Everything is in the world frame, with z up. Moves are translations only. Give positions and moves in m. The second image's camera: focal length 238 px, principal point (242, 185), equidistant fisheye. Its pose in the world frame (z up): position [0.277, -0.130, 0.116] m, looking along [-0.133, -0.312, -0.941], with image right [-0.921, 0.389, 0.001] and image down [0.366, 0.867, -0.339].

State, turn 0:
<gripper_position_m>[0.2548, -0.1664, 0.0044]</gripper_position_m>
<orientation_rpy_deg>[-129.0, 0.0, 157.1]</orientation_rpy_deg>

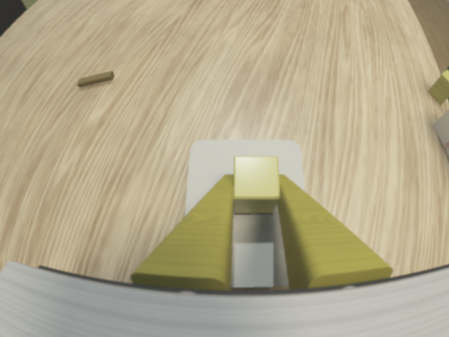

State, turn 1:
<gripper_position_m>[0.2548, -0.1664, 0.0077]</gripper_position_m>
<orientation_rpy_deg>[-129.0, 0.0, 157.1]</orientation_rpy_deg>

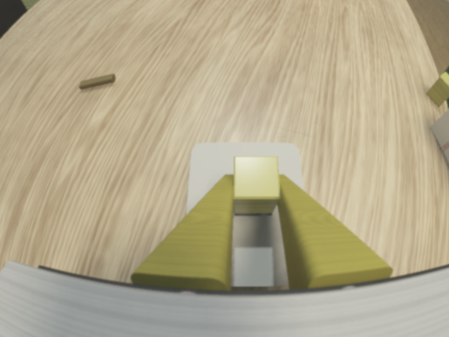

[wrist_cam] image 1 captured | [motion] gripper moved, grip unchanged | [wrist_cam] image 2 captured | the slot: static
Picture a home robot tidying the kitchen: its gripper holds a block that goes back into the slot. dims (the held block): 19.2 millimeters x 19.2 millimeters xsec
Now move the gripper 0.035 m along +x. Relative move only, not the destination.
[0.0350, 0.0000, 0.0000]

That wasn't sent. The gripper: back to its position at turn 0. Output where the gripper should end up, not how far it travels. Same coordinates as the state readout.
[0.2548, -0.1664, 0.0044]
